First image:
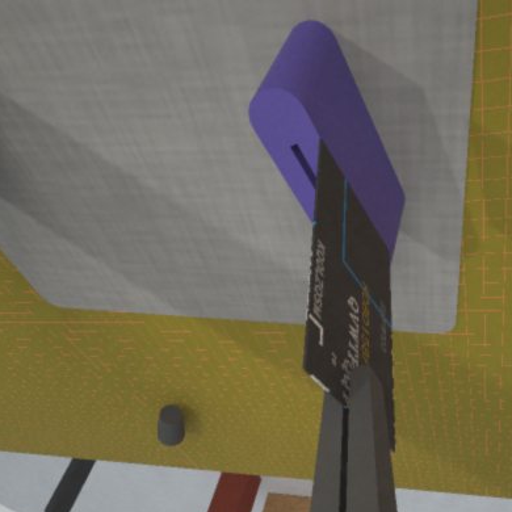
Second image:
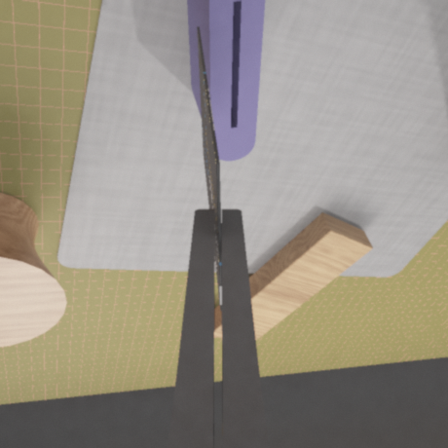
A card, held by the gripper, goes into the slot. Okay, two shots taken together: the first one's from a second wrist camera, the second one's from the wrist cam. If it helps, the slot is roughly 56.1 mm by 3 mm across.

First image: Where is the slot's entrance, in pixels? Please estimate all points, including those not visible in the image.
(331, 211)
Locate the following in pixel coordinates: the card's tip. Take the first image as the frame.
(358, 201)
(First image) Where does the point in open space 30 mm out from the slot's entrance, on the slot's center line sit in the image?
(313, 265)
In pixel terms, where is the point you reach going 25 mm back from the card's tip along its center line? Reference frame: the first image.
(357, 253)
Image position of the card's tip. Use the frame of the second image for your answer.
(201, 96)
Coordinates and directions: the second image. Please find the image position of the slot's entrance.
(235, 71)
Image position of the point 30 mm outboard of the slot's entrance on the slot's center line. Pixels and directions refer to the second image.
(255, 116)
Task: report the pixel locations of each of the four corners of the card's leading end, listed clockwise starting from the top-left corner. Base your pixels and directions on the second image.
(197, 30), (199, 30), (205, 151), (202, 151)
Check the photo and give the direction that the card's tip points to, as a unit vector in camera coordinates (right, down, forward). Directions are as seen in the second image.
[-0.08, -0.67, 0.74]
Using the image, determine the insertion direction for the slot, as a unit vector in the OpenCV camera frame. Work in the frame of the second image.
[-0.22, -0.75, 0.63]
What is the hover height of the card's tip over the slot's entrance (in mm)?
7
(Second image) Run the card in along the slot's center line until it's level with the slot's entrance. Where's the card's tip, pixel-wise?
(197, 86)
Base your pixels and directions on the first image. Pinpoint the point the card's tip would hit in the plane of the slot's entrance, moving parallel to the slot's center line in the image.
(362, 189)
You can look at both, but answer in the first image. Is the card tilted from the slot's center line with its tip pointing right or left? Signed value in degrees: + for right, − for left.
-10.9
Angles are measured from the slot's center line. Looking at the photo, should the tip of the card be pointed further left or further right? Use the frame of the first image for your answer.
It should be pointed further right.
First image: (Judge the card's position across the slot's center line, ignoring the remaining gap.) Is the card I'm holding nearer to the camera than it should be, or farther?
It's nearer than it should be.
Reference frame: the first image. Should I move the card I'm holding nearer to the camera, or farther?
I should move it farther.
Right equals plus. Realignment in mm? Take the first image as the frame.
-8 mm
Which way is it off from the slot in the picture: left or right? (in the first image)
Right
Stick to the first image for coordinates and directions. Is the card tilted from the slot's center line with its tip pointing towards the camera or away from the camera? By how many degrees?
0.4 degrees towards
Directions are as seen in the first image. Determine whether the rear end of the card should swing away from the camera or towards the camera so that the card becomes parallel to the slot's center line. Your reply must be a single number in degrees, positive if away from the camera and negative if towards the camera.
-0.4
